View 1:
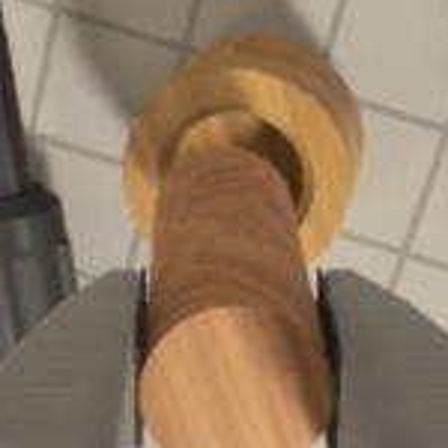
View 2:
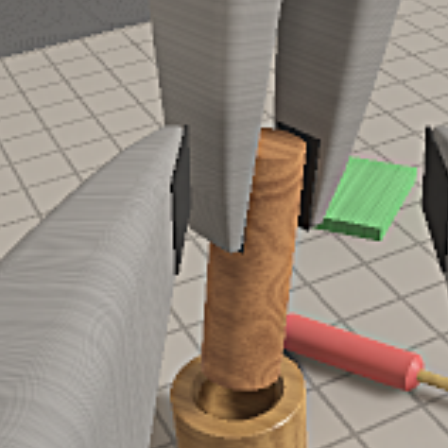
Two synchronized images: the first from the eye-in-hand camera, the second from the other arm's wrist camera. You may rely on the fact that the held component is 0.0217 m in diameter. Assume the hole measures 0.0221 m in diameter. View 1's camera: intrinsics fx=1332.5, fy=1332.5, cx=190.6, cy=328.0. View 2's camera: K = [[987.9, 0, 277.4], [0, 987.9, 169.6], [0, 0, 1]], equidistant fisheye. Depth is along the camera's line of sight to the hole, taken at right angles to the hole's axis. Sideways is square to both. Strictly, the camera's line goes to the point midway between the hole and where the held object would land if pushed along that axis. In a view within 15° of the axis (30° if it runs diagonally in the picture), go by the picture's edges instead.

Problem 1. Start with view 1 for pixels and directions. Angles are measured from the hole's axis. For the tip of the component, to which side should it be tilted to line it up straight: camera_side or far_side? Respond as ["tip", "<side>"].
["tip", "camera_side"]
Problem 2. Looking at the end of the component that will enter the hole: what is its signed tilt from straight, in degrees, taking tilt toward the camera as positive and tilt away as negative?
-7°
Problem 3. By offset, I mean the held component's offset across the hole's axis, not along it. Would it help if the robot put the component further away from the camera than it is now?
No
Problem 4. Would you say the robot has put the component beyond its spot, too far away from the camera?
Yes
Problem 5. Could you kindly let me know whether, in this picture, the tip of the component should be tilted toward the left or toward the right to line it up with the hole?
The tip should be tilted toward the right.
